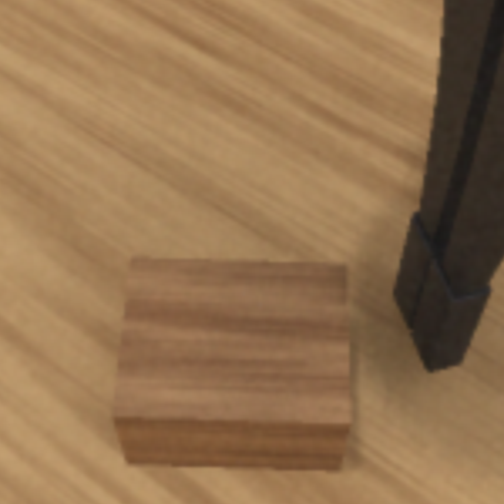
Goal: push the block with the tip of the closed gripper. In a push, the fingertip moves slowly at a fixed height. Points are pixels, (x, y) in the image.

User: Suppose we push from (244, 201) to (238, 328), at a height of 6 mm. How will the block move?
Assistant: It slides along with almost no turn.
